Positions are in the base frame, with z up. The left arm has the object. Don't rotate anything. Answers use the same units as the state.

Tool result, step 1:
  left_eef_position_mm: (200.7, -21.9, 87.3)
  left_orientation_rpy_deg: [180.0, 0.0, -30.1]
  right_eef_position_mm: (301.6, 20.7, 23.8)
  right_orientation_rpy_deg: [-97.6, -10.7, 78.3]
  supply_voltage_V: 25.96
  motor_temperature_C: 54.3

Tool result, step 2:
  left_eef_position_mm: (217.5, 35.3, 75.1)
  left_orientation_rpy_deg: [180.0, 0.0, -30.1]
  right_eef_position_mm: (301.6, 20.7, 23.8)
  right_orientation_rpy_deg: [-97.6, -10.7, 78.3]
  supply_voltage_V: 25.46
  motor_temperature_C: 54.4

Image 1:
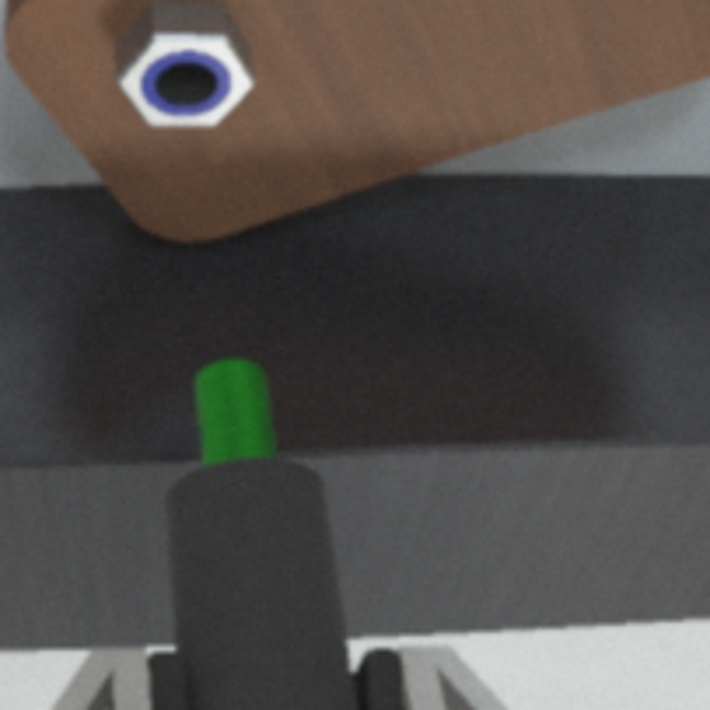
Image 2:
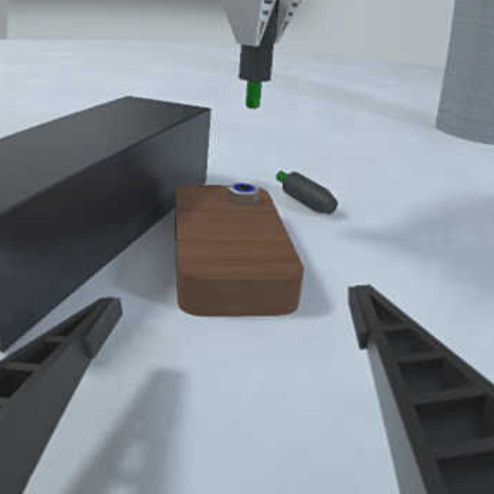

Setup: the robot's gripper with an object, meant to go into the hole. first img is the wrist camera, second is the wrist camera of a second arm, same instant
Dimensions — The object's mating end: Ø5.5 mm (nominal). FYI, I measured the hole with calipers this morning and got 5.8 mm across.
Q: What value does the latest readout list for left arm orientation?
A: [180.0, 0.0, -30.1]
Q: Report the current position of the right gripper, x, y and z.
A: (301.6, 20.7, 23.8)
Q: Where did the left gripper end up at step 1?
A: (200.7, -21.9, 87.3)
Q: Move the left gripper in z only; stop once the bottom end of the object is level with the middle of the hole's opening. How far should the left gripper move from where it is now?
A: (0.0, 0.0, -32.4)
